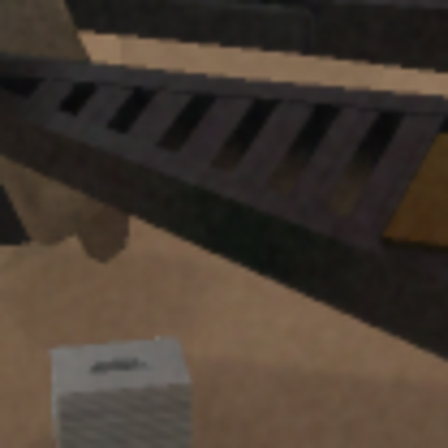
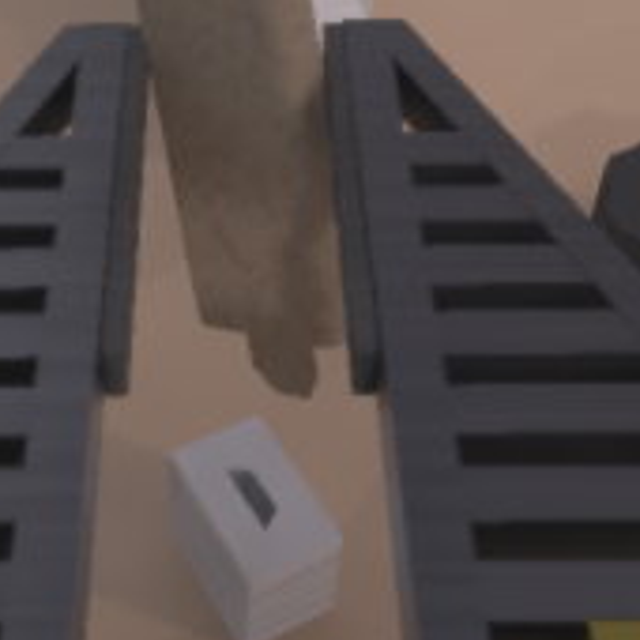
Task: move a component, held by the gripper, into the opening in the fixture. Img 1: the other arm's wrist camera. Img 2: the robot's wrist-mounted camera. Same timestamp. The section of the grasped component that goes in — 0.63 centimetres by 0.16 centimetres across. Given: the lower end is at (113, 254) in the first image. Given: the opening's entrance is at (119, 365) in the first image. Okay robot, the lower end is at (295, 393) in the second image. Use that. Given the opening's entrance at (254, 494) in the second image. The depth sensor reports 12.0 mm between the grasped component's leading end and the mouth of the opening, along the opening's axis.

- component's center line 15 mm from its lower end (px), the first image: (58, 144)
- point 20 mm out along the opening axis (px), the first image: (114, 202)
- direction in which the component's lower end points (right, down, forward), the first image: [0.41, 0.76, 0.51]
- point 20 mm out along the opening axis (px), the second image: (267, 342)
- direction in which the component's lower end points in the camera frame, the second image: [0.18, 0.93, 0.33]
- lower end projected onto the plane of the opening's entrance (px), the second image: (285, 481)
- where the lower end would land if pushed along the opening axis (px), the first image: (116, 349)

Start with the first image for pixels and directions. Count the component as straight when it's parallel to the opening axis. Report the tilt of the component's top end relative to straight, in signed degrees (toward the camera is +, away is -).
+5°

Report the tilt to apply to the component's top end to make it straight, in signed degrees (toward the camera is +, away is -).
-5°

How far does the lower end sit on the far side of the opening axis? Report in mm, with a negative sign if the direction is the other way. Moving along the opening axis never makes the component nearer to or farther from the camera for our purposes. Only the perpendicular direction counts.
3.1

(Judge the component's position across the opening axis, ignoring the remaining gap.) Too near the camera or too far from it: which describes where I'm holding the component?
Too far from it.

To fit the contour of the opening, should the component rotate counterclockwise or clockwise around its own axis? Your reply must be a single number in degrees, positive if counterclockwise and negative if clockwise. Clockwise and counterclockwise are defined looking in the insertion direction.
-30

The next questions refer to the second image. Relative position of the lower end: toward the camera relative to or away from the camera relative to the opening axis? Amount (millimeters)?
1.7 mm away

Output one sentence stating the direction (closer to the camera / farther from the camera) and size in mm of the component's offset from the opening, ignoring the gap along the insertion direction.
The component is 1.7 mm farther from the camera.
